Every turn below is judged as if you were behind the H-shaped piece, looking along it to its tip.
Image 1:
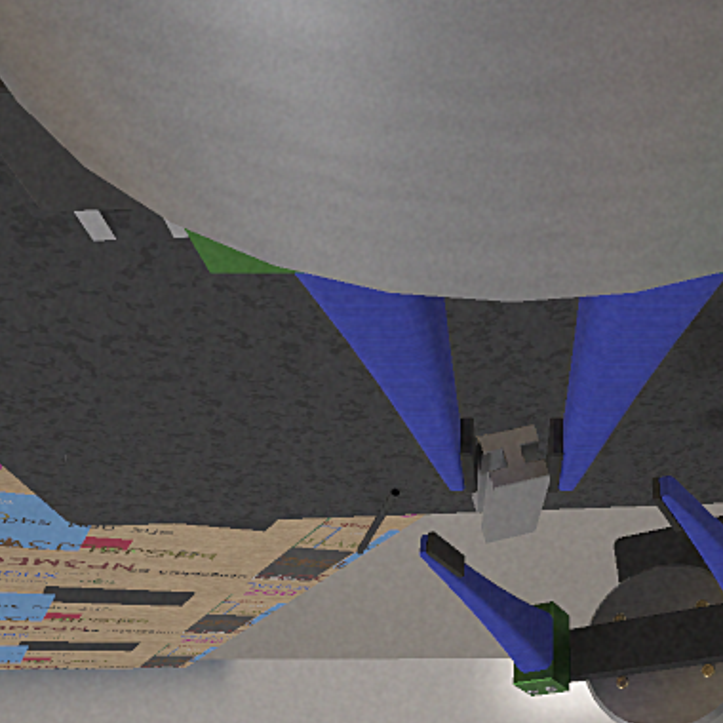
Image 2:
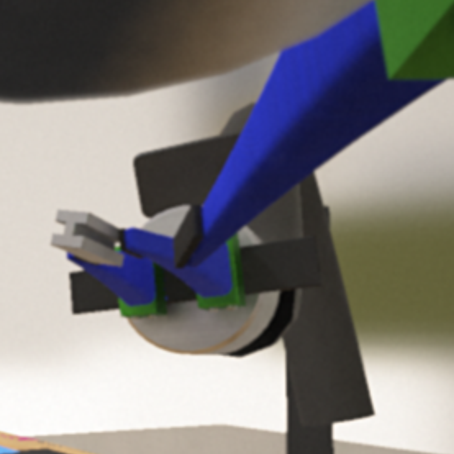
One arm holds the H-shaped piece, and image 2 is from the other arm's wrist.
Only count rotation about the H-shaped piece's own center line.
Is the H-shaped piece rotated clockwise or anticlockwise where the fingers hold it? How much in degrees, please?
16° anticlockwise
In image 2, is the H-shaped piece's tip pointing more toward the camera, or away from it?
Toward
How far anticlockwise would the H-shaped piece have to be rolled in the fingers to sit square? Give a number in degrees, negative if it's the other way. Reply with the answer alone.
-16
